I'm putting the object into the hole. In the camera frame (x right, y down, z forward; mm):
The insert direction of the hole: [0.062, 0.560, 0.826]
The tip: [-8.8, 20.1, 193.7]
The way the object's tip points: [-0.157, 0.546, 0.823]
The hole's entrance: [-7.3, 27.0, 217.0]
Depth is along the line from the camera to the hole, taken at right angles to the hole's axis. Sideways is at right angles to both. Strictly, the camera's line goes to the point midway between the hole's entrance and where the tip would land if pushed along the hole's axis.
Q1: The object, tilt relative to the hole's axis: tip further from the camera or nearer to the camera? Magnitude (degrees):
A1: Further, 3°

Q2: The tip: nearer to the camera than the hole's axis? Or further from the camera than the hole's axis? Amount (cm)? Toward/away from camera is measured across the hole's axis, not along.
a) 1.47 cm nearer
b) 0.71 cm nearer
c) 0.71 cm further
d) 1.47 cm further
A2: b

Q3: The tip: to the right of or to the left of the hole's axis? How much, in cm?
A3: Left, 0.16 cm

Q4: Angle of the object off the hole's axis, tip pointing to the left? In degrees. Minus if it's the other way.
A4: 12
